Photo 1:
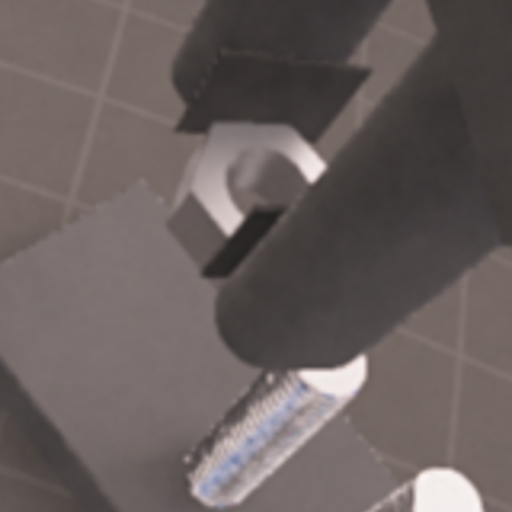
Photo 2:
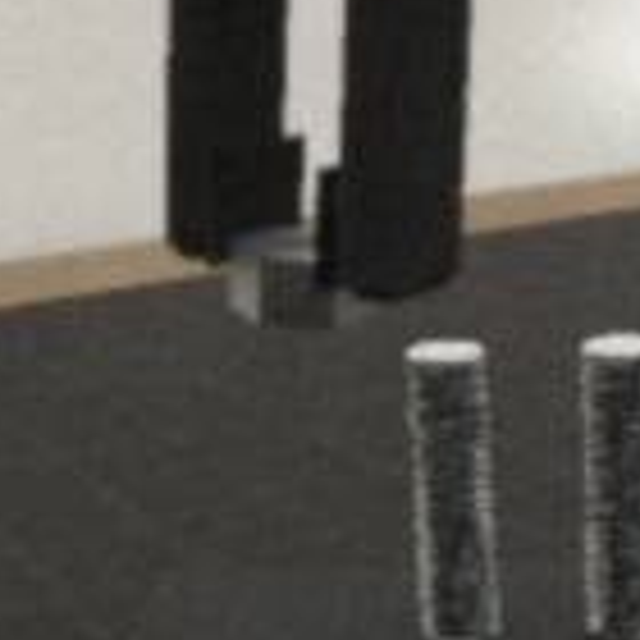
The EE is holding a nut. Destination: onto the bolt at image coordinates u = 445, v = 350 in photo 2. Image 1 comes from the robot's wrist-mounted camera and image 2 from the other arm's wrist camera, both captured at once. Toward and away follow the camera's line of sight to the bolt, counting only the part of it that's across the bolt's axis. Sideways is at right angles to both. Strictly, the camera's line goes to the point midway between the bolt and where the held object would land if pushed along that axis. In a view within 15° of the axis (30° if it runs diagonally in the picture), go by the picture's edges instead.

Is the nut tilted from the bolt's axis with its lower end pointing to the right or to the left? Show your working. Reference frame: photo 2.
Lower end at (305, 311)
10 mm back along its center line: (307, 231)
If it were straight, that would be at (300, 230)
The difference has a component of 6.6 px to the right
At about 8.26 px/mm, that's 6.6 / 8.26 = 0.8 mm
Its rear end leans asin(0.8 / 10) = 5° that way, so its lower end points to the left
=> Left

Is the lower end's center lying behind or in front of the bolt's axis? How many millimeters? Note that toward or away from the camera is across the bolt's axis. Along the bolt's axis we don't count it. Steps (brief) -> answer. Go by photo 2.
Photo 2: lower end at (305, 311), bolt at (445, 350)
Photo 1: lower end at (240, 227), bolt at (330, 357)
Let g be the gap along the axis, d the offset away from photo 2's camera, and s the offset to the right in photo 2
s ≈ -16.9 mm
In photo 2 it looks 5.6 mm out along the axis: 0.97 g + 0.24 d + 0.01 s = 5.6
In photo 1 it looks 3.3 mm out along the axis: 0.62 g + 0.79 d + 0.01 s = 3.3
Solving: g = 6.0 mm, d = -0.3 mm
=> In front, 0.3 mm
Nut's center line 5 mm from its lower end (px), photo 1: (258, 205)
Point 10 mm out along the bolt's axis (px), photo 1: (369, 315)
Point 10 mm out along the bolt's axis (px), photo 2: (441, 271)
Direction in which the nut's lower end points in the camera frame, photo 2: [-0.06, 0.97, 0.26]
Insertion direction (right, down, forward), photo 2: [0.03, 0.98, 0.21]
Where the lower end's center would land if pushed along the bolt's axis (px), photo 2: (308, 359)
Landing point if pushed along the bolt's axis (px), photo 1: (222, 256)

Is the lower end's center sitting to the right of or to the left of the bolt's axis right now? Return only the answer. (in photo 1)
Left

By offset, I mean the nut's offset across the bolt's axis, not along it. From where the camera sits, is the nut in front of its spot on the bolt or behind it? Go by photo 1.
behind
